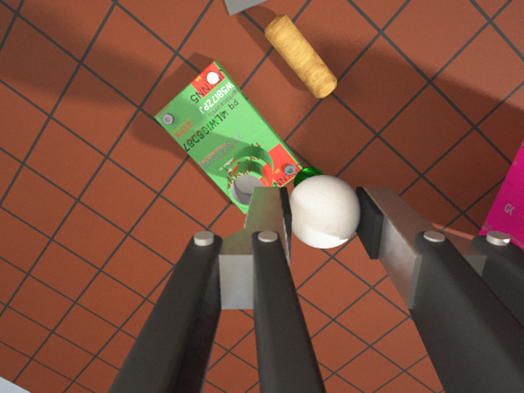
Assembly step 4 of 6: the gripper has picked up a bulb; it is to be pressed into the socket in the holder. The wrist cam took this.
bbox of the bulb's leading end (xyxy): [293, 166, 325, 196]
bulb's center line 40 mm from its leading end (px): x=329, y=225
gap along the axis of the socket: 8 mm
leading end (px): x=309, y=181
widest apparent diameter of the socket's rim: 33 px
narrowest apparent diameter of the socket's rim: 30 px

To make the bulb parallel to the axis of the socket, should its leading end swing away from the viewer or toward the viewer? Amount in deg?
toward, 1 deg
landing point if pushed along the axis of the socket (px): x=307, y=175
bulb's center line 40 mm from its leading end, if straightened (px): x=319, y=226

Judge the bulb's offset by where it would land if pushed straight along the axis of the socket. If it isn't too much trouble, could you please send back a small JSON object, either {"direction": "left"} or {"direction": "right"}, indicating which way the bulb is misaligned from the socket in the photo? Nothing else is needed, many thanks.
{"direction": "right"}
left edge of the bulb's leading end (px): x=293, y=181
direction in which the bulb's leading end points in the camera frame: [-0.03, -0.38, 0.92]

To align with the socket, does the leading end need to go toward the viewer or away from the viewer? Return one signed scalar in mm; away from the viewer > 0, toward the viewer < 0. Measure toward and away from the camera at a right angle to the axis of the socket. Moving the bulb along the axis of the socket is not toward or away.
+7
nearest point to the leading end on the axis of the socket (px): x=246, y=197

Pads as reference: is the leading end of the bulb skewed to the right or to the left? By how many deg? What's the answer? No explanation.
left, 2 deg
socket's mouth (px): x=247, y=190
